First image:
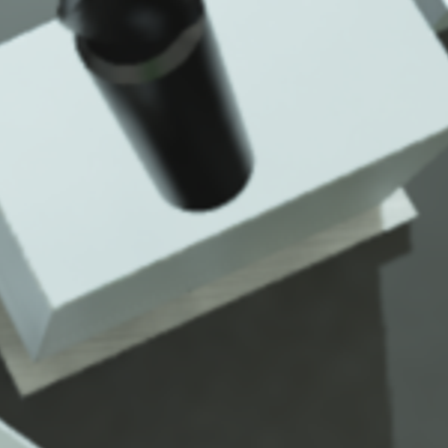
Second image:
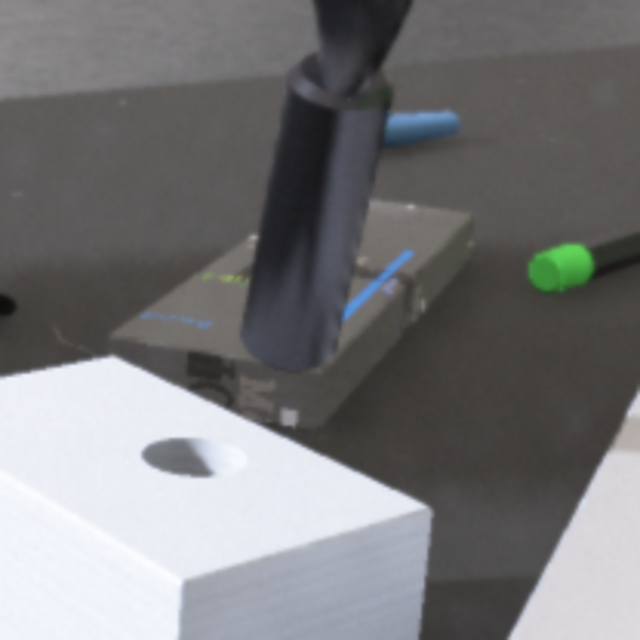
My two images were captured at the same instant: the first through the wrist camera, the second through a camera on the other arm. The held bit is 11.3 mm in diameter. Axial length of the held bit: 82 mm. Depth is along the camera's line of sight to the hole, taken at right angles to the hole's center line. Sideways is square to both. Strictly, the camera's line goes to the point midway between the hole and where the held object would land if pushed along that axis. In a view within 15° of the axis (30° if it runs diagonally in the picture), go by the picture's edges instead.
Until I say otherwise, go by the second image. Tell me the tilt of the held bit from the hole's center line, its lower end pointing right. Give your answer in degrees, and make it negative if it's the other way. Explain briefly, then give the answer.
Lower end at (287, 346)
30 mm back along its center line: (331, 128)
If it were straight, that would be at (306, 91)
The difference has a component of 24.1 px right
At about 9.26 px/mm, that's 24.1 / 9.26 = 2.6 mm
Its rear end leans asin(2.6 / 30) = 5° that way, so its lower end points left
Answer: -5
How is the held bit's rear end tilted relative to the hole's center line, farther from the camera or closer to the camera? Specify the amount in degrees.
Closer, 20°
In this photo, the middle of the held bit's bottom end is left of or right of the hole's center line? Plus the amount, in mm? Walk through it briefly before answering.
Lower end at (287, 346), hole at (193, 456)
Gap along the axis ≈ 13.8 mm
Pushed straight in, it lands at (278, 456)
Its miss has a component of 84.7 px right
Scale that way ≈ 8.48 px/mm
Offset = 84.7 / 8.48 = 10.0 mm
Answer: Right, 10.0 mm
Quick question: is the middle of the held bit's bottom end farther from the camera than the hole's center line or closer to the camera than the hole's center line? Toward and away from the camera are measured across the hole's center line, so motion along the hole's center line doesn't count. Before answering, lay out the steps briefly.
The second image: lower end at (287, 346), hole at (193, 456)
The first image: lower end at (204, 169), hole at (184, 135)
Let g be the gap along the axis, d the offset away from the second image's camera, and s the offset to the right in the second image
s ≈ 10.0 mm
In the second image it looks 13.4 mm out along the axis: 0.93 g + 0.37 d - 0.01 s = 13.4
In the first image it looks 3.8 mm across the axis (right is positive): 0.98 d + 0.18 s = 3.8
Solving: g = 13.7 mm, d = 2.0 mm
Answer: Farther
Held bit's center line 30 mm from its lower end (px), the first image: (151, 52)
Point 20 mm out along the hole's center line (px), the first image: (220, 62)
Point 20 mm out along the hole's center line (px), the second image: (203, 294)
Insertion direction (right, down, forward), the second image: [-0.06, 0.95, 0.31]
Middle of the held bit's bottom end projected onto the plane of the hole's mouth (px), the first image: (180, 209)
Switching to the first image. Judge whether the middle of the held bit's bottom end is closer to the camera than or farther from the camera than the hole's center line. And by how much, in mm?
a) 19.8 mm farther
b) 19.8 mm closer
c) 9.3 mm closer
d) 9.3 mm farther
c
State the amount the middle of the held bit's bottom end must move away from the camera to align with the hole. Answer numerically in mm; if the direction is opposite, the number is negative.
+9.3
